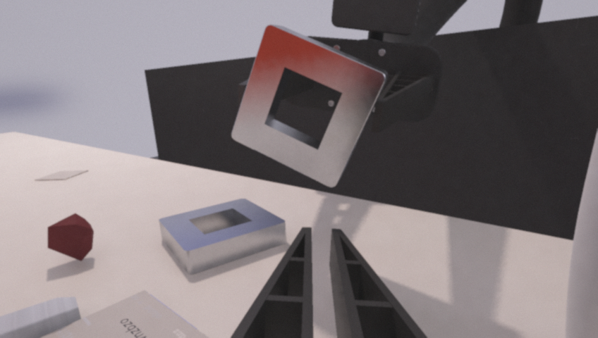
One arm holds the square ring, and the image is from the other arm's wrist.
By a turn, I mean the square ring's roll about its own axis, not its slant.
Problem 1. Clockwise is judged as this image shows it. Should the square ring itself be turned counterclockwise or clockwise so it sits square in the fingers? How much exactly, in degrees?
counterclockwise, 17°
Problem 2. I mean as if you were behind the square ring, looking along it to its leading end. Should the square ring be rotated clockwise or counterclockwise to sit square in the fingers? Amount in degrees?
clockwise, 17°
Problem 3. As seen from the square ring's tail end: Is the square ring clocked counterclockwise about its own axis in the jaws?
yes
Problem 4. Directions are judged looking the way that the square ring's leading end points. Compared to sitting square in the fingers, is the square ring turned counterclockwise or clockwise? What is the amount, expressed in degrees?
counterclockwise, 17°
